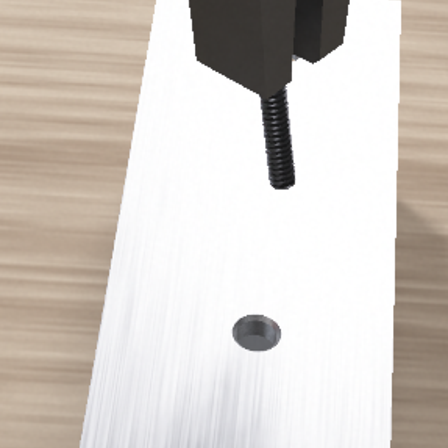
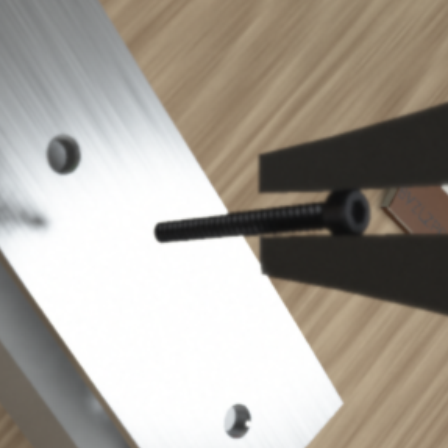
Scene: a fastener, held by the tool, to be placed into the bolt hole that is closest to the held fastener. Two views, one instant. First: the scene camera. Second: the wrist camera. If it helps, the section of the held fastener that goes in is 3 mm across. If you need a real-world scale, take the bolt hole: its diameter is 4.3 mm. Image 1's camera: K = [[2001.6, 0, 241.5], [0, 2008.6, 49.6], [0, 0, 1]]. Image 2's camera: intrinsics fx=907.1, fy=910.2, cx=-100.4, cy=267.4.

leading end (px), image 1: [282, 182]
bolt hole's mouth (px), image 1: [256, 332]
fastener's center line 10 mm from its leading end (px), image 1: [275, 110]
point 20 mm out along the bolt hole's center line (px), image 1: [271, 198]
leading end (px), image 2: [160, 232]
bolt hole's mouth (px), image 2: [63, 154]
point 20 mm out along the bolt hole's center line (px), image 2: [166, 139]
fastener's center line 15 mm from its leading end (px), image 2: [268, 221]
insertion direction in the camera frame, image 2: [-0.39, -0.03, 0.92]
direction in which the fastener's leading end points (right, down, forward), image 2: [-0.52, 0.05, 0.85]
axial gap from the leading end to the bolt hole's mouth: 11.0 mm
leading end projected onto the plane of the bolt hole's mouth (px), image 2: [105, 233]
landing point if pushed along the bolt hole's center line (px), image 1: [274, 253]

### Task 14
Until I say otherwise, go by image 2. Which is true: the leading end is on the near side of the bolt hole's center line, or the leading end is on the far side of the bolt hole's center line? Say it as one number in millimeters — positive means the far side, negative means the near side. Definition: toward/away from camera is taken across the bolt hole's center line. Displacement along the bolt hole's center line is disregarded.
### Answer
5.6

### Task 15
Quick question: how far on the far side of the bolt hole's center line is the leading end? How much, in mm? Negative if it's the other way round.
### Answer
5.6

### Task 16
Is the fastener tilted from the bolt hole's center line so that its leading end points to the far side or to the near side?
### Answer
near side

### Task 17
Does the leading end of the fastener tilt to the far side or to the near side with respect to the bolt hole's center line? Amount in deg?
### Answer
9° to the near side

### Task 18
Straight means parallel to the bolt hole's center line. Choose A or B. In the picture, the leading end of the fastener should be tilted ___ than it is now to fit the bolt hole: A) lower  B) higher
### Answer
B

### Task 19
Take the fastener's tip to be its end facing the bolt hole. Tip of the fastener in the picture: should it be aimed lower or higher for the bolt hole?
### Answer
higher

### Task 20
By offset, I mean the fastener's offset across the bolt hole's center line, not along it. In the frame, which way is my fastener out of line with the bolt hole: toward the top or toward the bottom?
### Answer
bottom

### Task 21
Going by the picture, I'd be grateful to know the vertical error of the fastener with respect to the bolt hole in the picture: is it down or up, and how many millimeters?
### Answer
Down, 10.4 mm

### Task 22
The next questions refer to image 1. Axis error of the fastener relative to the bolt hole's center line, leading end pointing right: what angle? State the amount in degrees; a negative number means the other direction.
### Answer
9

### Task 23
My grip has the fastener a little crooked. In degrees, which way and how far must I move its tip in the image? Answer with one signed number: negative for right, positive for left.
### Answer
9°
